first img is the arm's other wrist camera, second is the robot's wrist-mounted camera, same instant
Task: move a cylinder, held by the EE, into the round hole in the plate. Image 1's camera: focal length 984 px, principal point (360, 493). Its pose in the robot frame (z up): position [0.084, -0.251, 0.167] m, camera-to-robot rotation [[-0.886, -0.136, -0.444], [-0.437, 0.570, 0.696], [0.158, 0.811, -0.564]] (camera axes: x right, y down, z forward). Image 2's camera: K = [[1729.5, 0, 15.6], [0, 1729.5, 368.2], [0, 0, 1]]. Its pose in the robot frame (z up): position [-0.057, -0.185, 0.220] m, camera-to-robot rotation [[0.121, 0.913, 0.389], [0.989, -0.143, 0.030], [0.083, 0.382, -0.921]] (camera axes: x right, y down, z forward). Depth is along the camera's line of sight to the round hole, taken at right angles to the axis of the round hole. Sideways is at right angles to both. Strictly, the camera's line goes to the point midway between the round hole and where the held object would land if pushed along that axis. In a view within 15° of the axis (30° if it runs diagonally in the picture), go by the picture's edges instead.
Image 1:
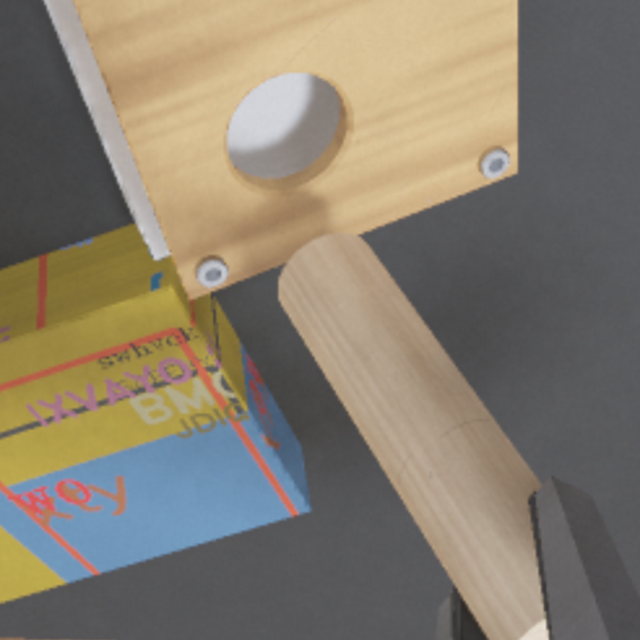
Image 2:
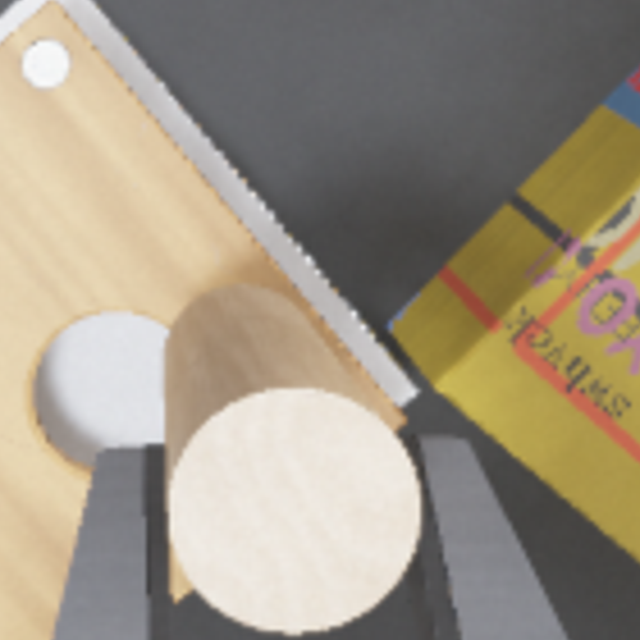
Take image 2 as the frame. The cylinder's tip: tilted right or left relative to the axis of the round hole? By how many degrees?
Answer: 0°

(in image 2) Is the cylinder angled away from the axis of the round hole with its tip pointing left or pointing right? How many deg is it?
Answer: 0°

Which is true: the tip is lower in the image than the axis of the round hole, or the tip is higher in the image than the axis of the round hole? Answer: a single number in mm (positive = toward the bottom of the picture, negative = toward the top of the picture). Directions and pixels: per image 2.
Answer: -8.3

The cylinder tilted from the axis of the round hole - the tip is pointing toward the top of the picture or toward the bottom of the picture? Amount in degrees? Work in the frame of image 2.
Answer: down, 4°

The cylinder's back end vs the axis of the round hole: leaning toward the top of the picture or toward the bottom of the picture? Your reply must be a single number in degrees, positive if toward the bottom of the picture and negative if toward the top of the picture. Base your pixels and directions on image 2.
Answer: -4

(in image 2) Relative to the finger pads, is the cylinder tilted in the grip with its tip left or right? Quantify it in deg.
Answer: 0°
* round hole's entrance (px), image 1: (290, 136)
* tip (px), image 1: (325, 276)
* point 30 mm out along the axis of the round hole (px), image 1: (359, 247)
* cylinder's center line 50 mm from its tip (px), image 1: (473, 497)
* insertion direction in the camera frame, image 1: [-0.38, -0.74, 0.55]
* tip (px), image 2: (240, 361)
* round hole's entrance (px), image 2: (116, 398)
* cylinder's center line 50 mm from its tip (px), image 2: (270, 447)
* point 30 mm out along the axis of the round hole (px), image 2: (112, 463)
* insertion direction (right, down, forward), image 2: [0.07, -0.21, 0.97]
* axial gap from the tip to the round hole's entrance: 16.4 mm
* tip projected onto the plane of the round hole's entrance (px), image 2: (232, 333)
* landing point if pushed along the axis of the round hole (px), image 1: (292, 219)

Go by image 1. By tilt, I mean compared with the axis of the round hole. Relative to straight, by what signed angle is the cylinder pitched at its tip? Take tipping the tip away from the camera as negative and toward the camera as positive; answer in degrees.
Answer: +3°

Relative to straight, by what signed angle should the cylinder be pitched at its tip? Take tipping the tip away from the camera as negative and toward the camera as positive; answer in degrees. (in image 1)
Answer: -3°
